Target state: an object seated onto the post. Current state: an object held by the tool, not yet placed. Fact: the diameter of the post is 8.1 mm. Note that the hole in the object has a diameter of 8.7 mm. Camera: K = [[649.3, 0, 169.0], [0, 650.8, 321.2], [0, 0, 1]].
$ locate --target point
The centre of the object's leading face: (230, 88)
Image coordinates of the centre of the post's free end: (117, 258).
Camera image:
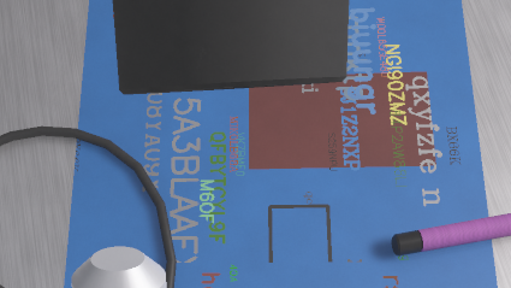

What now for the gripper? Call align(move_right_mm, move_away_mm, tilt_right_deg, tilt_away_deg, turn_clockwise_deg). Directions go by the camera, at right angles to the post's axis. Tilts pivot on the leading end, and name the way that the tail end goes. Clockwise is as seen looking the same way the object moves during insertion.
align(-9.2, -3.0, 3, -14, 0)

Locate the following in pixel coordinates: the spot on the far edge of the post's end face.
(119, 246)

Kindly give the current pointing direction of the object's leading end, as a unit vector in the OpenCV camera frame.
[0.05, 0.94, 0.33]

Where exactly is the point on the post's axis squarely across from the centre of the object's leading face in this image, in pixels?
(108, 99)

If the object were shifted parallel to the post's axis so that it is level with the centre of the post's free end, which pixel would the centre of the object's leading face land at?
(224, 242)

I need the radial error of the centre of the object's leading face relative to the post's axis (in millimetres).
9.6 mm
